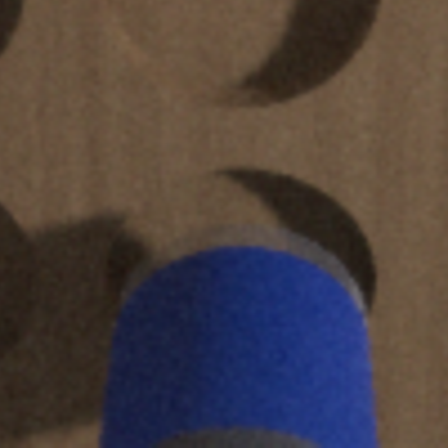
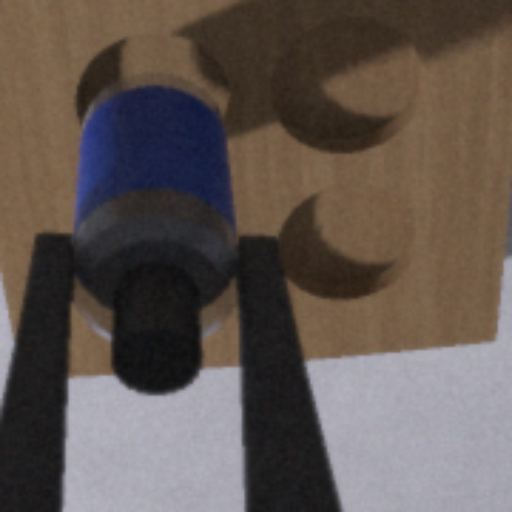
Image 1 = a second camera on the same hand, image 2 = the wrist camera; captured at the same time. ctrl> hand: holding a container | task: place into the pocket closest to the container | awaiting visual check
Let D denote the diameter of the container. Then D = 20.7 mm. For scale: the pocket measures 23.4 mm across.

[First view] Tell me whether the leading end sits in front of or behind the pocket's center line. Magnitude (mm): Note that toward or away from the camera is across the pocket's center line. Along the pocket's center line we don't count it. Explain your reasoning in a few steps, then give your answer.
The first view: leading end at (241, 316), pocket at (240, 284)
The second view: leading end at (153, 128), pocket at (153, 103)
Let g be the gap along the axis, d the offset away from the first view's camera, and s the offset to the right in the first view
s ≈ 0.1 mm
In the first view it looks 2.7 mm out along the axis: 0.52 g + 0.86 d = 2.7
In the second view it looks 3.7 mm out along the axis: 0.5 g - 0.86 d + 0.04 s = 3.7
Solving: g = 6.3 mm, d = -0.7 mm
So: in front, 0.7 mm
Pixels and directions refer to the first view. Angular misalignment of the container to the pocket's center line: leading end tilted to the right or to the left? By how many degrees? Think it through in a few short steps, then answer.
Leading end at (241, 316)
10 mm back along its center line: (239, 380)
If it were straight, that would be at (239, 380)
The difference has a component of 0.3 px to the right
At about 12.72 px/mm, that's 0.3 / 12.72 = 0.0 mm
Its tail end leans asin(0.0 / 10) = 0° that way
So: 0 degrees
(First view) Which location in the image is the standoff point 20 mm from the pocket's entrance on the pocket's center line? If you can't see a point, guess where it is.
(237, 412)
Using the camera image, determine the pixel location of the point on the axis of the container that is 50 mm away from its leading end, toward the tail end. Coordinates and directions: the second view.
(156, 358)
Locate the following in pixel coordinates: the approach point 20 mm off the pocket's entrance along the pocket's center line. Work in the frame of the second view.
(155, 177)
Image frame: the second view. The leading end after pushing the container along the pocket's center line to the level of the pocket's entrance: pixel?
(153, 106)
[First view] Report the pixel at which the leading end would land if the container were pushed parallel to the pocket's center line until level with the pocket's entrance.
(242, 278)
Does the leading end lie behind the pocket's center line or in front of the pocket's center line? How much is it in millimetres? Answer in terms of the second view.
behind, 0.6 mm
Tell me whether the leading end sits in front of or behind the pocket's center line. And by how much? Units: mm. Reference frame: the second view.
behind, 0.6 mm
